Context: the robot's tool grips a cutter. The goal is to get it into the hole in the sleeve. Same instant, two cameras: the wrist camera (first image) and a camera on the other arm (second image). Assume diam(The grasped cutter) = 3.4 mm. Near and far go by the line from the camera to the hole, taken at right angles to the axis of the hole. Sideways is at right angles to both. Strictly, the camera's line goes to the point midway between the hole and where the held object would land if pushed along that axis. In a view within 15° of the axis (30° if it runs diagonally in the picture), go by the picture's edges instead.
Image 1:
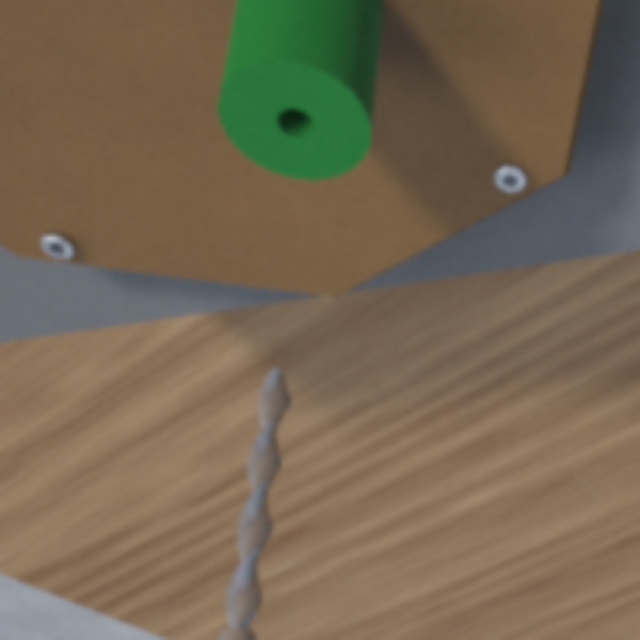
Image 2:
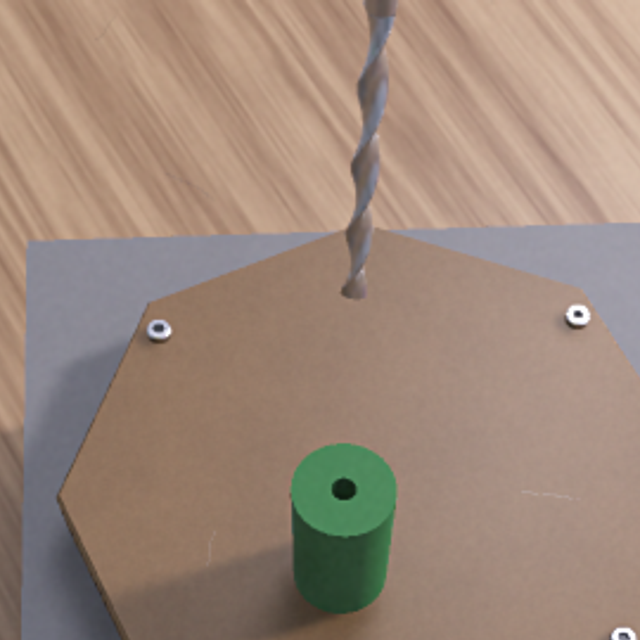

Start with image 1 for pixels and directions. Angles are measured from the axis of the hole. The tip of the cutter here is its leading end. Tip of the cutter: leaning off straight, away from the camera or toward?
Away
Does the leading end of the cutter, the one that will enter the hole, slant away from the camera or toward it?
away
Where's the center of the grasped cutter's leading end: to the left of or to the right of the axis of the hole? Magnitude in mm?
2 mm right
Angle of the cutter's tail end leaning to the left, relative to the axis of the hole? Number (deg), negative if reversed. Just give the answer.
1
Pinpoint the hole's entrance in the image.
(295, 123)
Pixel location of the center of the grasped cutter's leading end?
(278, 377)
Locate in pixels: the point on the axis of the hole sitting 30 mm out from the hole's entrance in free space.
(271, 302)
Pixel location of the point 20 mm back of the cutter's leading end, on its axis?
(255, 525)
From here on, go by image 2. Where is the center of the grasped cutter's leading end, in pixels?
(353, 294)
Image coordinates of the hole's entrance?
(344, 489)
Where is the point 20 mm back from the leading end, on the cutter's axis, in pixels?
(367, 140)
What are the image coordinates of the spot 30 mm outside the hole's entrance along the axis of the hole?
(350, 350)
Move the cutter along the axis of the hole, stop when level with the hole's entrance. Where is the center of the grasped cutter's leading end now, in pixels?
(343, 498)
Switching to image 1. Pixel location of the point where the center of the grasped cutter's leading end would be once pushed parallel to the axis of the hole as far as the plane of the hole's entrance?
(311, 122)
